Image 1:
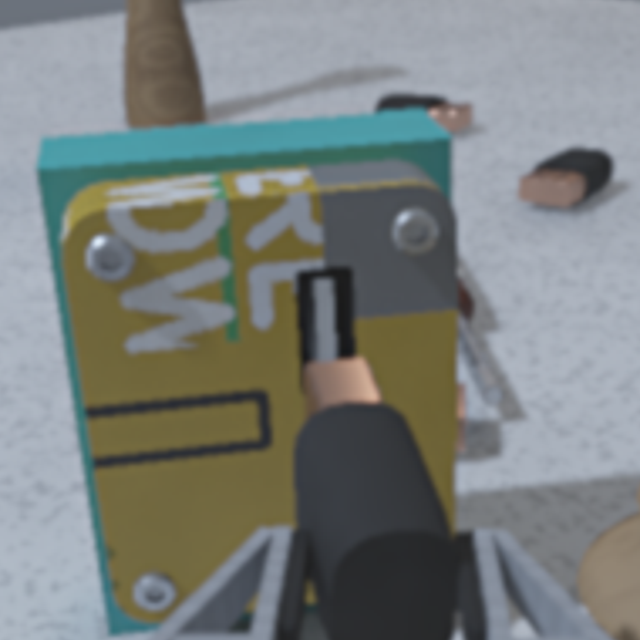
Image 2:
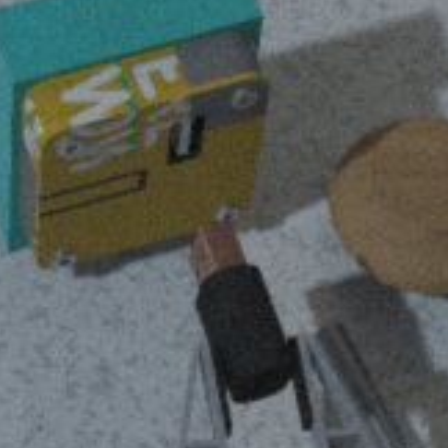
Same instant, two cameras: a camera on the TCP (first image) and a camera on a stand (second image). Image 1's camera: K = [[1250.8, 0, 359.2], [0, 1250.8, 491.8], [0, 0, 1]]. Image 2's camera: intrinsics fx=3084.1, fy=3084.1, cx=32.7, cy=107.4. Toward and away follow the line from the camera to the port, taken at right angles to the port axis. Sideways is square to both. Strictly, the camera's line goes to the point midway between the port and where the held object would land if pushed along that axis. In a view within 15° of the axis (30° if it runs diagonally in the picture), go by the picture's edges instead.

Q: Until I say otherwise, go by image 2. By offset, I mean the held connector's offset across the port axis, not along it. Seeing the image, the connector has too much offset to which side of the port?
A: The left
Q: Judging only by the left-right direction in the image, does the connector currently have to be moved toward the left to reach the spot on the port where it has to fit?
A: No
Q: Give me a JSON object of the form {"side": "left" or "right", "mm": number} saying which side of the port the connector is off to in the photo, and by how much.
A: {"side": "left", "mm": 3.0}
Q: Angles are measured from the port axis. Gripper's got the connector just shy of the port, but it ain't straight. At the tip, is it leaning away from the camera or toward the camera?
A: Toward
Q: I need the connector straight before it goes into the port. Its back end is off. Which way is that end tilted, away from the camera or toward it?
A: Away from the camera.
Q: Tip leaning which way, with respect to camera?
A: Toward the camera.
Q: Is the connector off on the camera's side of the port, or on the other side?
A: the other side
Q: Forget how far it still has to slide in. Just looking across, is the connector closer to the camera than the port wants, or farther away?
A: farther away
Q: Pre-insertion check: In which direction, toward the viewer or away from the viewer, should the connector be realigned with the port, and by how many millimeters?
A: Toward the viewer, 2.0 mm
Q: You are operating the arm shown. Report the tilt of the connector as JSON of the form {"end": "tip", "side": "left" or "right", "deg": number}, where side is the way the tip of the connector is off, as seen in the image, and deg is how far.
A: {"end": "tip", "side": "right", "deg": 2}
